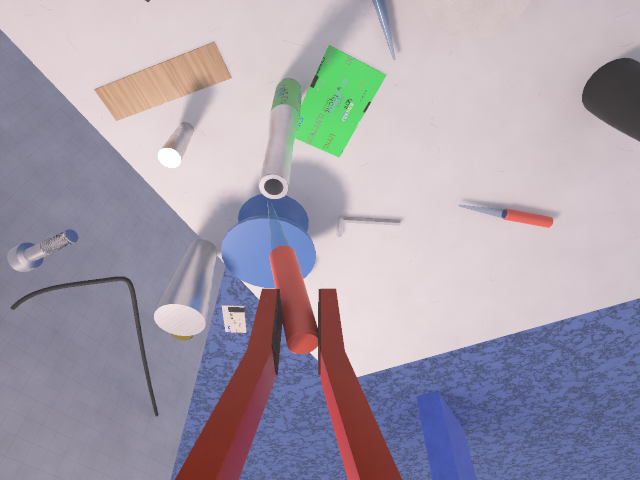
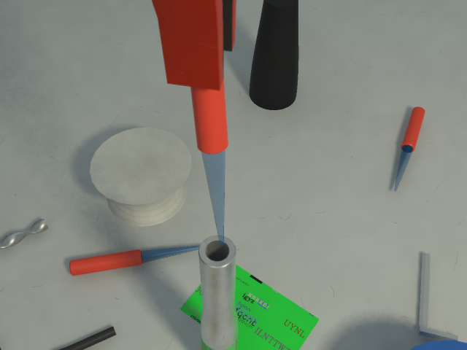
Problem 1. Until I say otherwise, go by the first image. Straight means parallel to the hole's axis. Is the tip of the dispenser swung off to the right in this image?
No.

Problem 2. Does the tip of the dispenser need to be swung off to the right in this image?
Yes.

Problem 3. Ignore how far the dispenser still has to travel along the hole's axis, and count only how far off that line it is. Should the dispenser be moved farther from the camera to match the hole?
No

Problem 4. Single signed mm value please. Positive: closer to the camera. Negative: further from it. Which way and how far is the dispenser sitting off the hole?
-2.9

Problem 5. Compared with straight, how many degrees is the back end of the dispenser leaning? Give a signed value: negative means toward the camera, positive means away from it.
-9°

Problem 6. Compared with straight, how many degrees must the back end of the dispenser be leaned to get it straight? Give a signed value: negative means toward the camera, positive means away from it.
+9°

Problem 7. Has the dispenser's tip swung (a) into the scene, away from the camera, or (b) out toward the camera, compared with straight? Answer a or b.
a

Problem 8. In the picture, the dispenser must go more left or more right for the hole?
More right
